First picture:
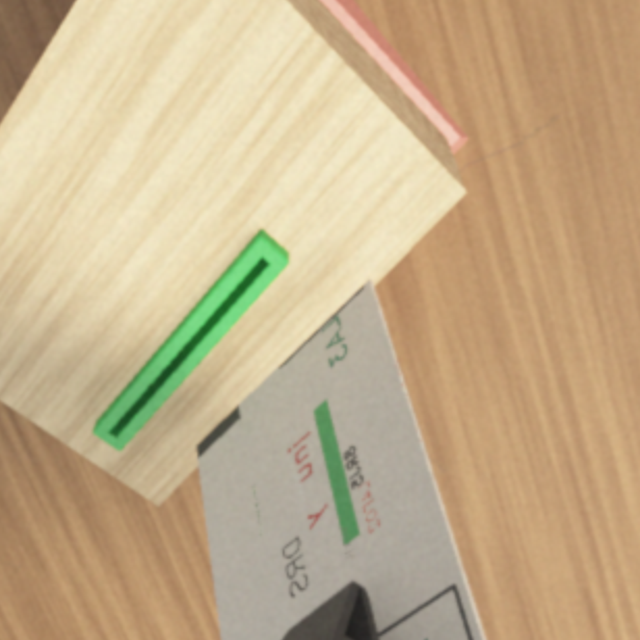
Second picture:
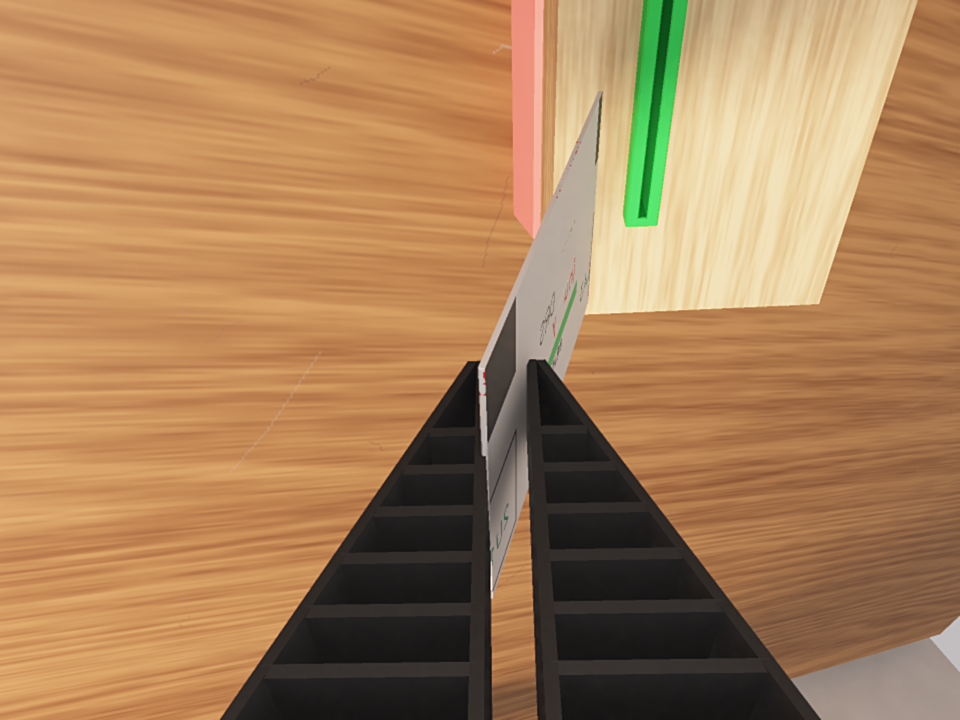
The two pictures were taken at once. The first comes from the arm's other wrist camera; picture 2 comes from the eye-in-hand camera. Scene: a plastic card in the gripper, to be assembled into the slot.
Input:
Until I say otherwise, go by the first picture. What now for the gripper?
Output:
Swing the plastic card's rear end 13 degrees left and 13 degrees closer to the camera, pivoting on its tip. Shift the plastic card 20 mm left and 7 mm farther from the camera. Then slide it straight in.
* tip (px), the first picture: (277, 368)
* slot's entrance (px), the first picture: (183, 354)
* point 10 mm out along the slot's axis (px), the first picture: (178, 376)
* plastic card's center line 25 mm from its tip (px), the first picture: (296, 459)
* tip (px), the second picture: (593, 205)
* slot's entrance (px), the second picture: (654, 115)
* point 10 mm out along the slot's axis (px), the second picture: (662, 140)
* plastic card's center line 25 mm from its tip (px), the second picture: (569, 270)
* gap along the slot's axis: 11 mm
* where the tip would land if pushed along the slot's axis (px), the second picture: (587, 178)
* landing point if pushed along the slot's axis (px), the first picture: (279, 345)
